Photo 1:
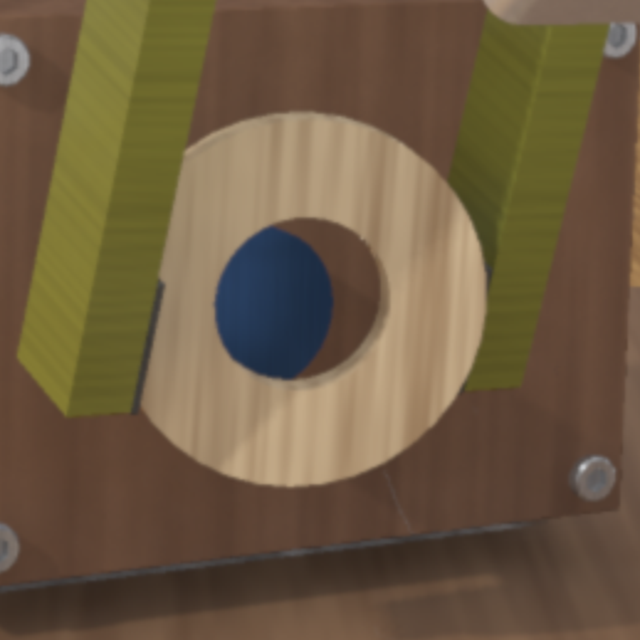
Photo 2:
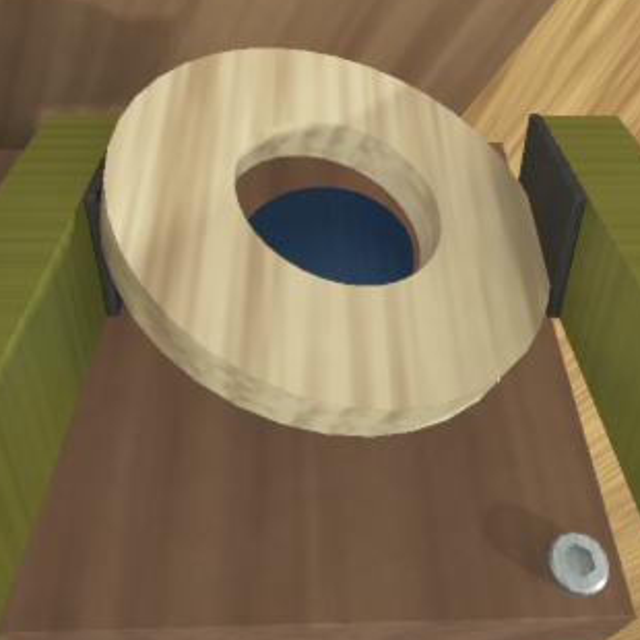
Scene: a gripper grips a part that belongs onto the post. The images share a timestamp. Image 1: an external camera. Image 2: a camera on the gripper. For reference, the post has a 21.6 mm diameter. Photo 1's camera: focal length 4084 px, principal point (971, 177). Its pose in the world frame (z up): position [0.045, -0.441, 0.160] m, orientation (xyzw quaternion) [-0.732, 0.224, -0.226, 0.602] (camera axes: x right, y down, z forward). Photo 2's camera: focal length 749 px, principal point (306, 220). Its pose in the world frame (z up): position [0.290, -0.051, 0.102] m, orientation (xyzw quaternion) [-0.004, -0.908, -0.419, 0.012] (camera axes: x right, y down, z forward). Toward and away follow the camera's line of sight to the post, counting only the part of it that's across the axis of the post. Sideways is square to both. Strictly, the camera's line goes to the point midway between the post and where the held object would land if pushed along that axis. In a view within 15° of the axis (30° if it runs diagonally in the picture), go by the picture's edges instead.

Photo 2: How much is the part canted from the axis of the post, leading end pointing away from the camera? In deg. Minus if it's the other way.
-1

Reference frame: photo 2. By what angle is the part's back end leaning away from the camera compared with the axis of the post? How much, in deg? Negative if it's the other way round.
1

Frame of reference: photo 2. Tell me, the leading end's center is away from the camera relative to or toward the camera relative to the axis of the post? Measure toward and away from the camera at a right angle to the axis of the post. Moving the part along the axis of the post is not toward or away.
Toward

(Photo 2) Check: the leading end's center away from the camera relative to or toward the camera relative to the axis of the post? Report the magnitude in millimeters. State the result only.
Toward, 3.9 mm

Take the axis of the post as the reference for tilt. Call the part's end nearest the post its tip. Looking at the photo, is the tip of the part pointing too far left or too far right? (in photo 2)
It's pointing too far left.
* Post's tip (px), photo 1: (258, 311)
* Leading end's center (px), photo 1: (294, 294)
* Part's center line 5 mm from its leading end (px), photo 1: (302, 303)
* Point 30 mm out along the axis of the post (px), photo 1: (371, 360)
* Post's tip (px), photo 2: (324, 252)
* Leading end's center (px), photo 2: (324, 230)
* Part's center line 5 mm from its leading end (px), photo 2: (338, 200)
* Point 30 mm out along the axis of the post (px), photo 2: (332, 45)
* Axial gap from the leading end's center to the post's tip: 8.8 mm
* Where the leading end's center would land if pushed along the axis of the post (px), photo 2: (322, 278)
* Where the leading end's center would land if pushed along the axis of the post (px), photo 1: (261, 281)

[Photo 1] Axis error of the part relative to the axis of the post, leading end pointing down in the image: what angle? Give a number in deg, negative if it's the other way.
-7

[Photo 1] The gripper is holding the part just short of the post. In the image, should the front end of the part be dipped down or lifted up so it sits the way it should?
down
